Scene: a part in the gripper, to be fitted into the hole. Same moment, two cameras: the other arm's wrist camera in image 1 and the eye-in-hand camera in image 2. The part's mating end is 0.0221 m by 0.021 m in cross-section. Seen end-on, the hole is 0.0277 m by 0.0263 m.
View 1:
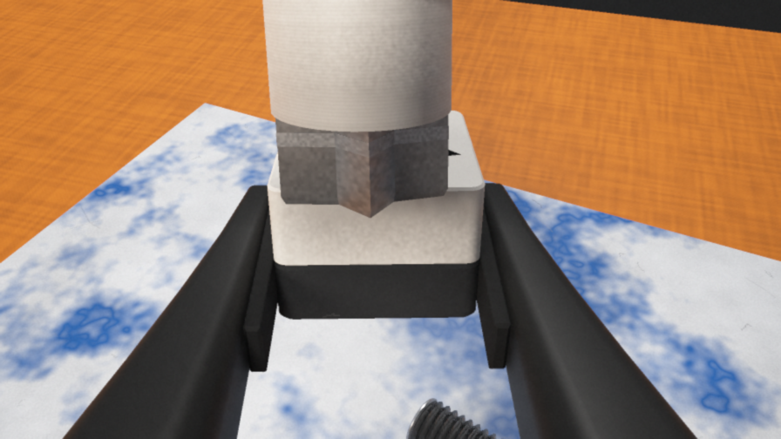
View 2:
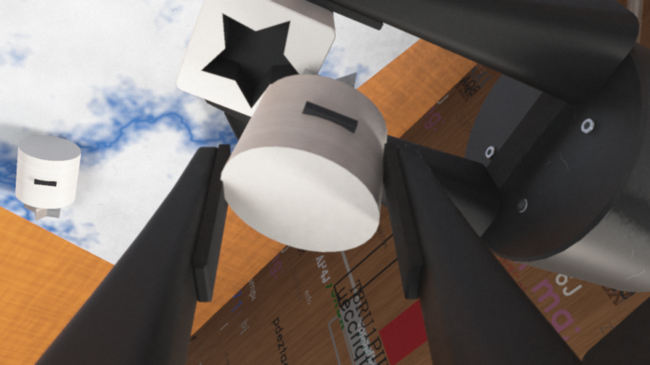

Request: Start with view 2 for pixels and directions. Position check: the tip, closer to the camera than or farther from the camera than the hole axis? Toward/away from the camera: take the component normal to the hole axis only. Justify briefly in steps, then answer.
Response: View 2: tip at [329, 101], hole at [254, 60]
View 1: tip at [363, 192], hole at [376, 144]
Let g be the gap along the axis, d the offset away from view 2's camera, and s the offset to the right in view 2
s ≈ 20.5 mm
In view 2 it looks 6.9 mm out along the axis: 0.41 g + 0.9 d - 0.14 s = 6.9
In view 1 it looks -6.5 mm out along the axis: 0.92 g - 0.14 d - 0.36 s = -6.5
Solving: g = 2.4 mm, d = 9.7 mm
Answer: Farther
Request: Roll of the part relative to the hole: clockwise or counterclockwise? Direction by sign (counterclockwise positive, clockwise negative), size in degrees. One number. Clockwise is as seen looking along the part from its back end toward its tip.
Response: 5
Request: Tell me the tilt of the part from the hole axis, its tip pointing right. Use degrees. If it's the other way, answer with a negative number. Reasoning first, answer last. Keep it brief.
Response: Tip at [329, 101]
30 mm back along its center line: [313, 156]
If it were straight, that would be at [334, 162]
The difference has a component of 21.3 px left
At about 4.37 px/mm, that's 21.3 / 4.37 = 4.9 mm
Its back end leans asin(4.9 / 30) = 9° that way, so its tip points right
Answer: 9
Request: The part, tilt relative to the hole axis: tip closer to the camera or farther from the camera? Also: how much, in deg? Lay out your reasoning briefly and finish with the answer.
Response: If it were straight, the part would be seen about 28° from end-on
It's seen about 25° from end-on
Its back end leans 28 - 25 = 3° closer to the camera, so its tip points farther from the camera
Answer: 3° farther
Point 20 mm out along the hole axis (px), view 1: [374, 23]
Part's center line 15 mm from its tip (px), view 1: [360, 82]
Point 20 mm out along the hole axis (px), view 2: [248, 95]
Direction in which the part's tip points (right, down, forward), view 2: [0.13, -0.53, 0.84]
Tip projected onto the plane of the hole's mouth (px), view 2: [329, 97]
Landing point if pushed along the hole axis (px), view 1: [363, 207]
